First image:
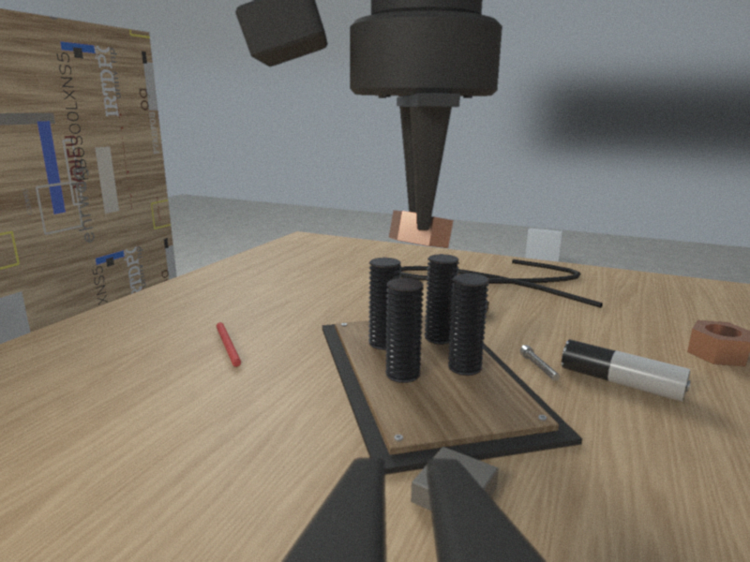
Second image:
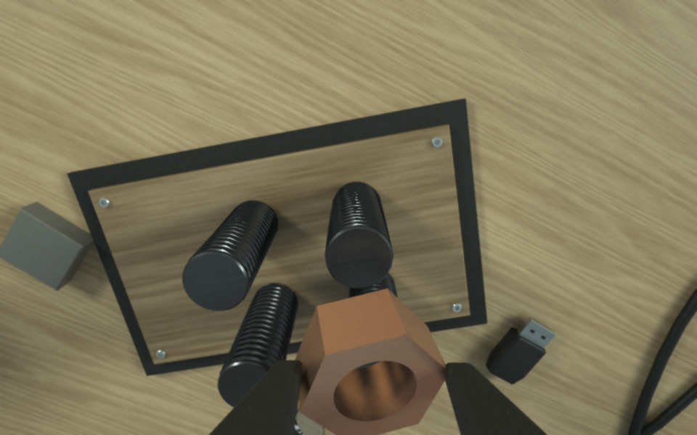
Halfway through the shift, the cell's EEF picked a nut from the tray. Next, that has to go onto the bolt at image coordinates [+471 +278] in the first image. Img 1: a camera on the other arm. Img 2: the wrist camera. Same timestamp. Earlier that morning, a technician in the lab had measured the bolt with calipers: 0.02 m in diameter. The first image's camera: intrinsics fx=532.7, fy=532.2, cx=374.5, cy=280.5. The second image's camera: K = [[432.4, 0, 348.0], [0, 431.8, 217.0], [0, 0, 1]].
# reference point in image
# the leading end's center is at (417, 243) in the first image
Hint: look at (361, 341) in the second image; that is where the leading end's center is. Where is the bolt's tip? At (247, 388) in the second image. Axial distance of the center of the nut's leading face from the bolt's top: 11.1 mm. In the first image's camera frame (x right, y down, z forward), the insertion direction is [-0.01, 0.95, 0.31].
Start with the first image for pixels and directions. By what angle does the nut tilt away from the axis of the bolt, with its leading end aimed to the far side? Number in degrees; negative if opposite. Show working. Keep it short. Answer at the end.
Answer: If it were straight, the nut would be seen about 76° from end-on
It's seen about 88° from end-on
Its rear end leans 88 - 76 = 12° to the far side, so its leading end points to the near side
Answer: -12
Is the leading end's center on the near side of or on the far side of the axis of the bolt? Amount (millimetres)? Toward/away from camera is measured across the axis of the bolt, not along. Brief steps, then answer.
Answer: The first image: leading end at (417, 243), bolt at (471, 278)
The second image: leading end at (361, 341), bolt at (247, 388)
Let g be the gap along the axis, d the offset away from the first image's camera, and s the offset to the right in the first image
s ≈ -31.1 mm
In the first image it looks 19.2 mm out along the axis: 0.95 g + 0.3 d + 0.02 s = 19.2
In the second image it looks 25.4 mm across the axis (right is positive): 0.99 d + 0.14 s = 25.4
Solving: g = 11.4 mm, d = 30.1 mm
Answer: Far side, 30.1 mm
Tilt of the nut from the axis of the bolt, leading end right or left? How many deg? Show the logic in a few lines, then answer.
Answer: Leading end at (417, 243)
10 mm back along its center line: (420, 226)
If it were straight, that would be at (418, 226)
The difference has a component of 2.3 px right
At about 1.68 px/mm, that's 2.3 / 1.68 = 1.4 mm
Its rear end leans asin(1.4 / 10) = 8° that way, so its leading end points left
Answer: Left, 8 degrees
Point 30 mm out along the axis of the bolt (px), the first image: (474, 224)
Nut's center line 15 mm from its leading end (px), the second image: (373, 385)
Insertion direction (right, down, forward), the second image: [0.01, -0.31, 0.95]
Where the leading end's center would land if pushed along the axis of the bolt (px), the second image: (360, 319)
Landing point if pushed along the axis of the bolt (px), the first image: (417, 260)
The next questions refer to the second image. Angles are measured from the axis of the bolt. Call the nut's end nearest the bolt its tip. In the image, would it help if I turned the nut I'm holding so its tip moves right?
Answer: Yes
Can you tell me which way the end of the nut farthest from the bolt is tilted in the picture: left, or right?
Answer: Right
